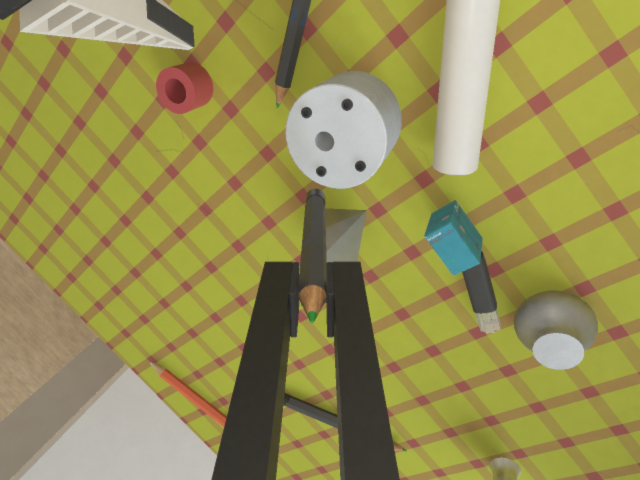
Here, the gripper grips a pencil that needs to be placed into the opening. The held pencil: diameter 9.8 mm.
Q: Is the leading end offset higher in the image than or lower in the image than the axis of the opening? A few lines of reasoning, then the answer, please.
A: Leading end at (315, 197), opening at (324, 141)
Gap along the axis ≈ 13.3 mm
Pushed straight in, it lands at (324, 187)
Its miss has a component of 46.0 px toward the bottom of the picture
Scale that way ≈ 1.86 px/mm
Offset = 46.0 / 1.86 = 24.7 mm
Answer: lower
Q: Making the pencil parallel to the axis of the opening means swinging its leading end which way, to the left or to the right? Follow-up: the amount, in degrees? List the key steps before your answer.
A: Leading end at (315, 197)
50 mm back along its center line: (314, 236)
If it were straight, that would be at (274, 243)
The difference has a component of 38.3 px to the right
At about 2.3 px/mm, that's 38.3 / 2.3 = 16.7 mm
Its tail end leans asin(16.7 / 50) = 20° that way, so its leading end points to the left
Answer: right, 20°
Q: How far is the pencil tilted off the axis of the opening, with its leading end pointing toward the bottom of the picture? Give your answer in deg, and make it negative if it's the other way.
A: 6
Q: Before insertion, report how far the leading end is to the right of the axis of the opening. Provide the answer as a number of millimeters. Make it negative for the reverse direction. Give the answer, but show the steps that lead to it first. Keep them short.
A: Leading end at (315, 197), opening at (324, 141)
Gap along the axis ≈ 13.3 mm
Pushed straight in, it lands at (324, 187)
Its miss has a component of 0.1 px to the left
Scale that way ≈ 1.86 px/mm
Offset = 0.1 / 1.86 = 0.1 mm
Answer: -0.1
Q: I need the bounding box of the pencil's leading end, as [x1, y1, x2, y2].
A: [307, 189, 323, 204]
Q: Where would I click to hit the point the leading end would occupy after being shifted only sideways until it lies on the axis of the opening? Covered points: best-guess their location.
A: (315, 149)
